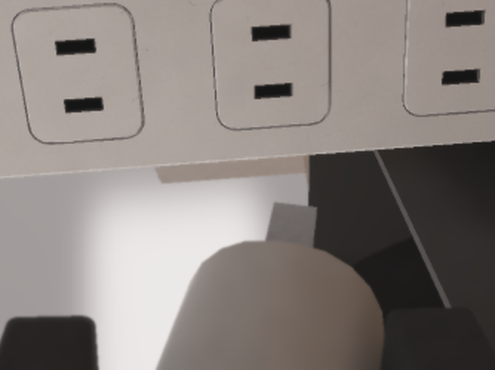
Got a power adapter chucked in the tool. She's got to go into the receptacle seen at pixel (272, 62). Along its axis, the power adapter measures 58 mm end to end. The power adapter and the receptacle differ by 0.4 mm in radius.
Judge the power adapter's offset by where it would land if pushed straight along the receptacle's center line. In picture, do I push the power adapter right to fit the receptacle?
Yes
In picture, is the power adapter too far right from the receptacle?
No
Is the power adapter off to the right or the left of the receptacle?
It's off to the left.
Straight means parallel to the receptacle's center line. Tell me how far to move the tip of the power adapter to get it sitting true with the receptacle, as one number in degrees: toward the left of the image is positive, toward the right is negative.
13°
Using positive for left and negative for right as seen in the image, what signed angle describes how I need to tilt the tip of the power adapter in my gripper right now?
13°
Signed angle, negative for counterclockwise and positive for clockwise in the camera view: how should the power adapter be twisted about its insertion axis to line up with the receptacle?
-4°
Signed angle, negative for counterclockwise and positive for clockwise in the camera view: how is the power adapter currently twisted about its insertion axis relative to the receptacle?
4°
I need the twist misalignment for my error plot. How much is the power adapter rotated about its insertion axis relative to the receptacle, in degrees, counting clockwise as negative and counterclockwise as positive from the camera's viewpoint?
-4°
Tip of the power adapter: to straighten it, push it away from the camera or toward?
Toward
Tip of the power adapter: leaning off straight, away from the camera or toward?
Away
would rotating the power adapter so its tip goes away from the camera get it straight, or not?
no
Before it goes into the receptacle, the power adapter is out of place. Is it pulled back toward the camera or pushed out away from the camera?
Pushed out
